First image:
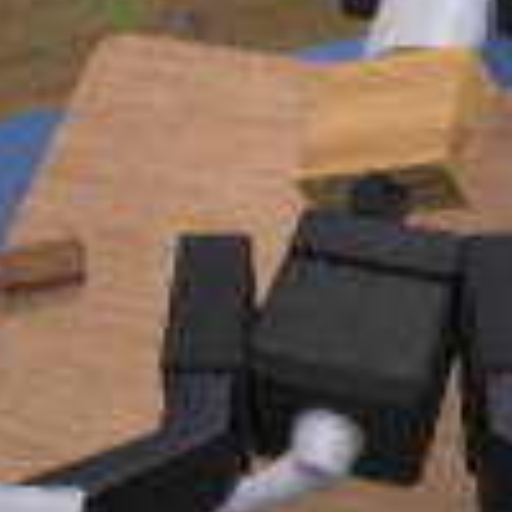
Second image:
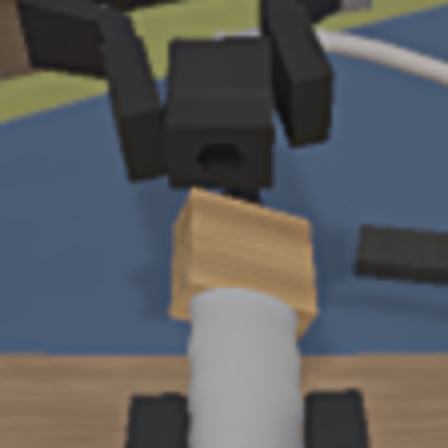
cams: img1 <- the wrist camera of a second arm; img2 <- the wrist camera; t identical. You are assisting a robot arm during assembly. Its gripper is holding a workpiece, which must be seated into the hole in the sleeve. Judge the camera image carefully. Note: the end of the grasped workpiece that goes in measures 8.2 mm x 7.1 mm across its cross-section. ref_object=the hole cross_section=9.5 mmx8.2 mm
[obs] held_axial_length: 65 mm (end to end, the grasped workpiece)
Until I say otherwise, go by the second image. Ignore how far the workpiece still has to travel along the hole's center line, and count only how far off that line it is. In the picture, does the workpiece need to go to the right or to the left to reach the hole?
It needs to go to the left.

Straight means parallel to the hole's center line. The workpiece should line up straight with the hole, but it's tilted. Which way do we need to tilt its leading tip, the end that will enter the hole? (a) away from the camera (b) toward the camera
b

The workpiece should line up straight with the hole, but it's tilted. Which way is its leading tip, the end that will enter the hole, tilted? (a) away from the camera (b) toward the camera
a

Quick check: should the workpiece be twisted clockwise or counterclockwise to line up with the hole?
counterclockwise

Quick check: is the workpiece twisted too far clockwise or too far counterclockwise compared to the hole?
clockwise
